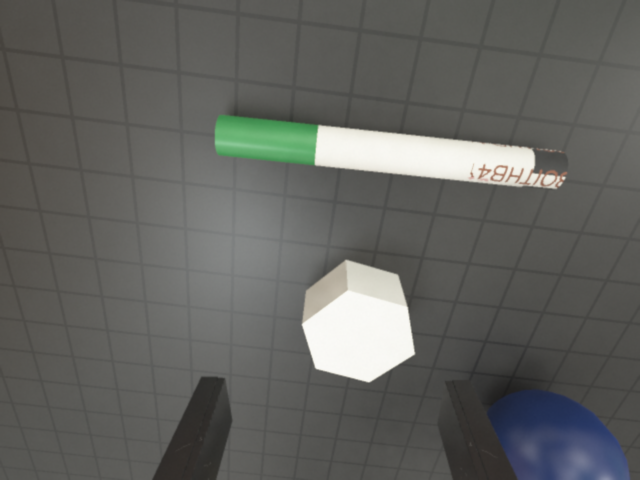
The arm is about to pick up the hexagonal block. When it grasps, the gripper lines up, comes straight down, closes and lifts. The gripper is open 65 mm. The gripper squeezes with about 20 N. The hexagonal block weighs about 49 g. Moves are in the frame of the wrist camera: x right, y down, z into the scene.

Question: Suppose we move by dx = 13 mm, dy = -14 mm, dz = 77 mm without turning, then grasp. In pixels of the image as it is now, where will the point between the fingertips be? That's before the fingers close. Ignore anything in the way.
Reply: [354, 308]

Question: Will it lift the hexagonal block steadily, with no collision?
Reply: Yes.

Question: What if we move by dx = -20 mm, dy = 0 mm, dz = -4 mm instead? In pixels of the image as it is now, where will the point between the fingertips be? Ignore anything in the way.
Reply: [265, 406]

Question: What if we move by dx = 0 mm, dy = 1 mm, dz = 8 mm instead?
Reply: [333, 392]

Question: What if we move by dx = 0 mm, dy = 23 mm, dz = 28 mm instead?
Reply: [331, 431]

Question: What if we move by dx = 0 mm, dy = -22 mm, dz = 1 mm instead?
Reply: [333, 327]
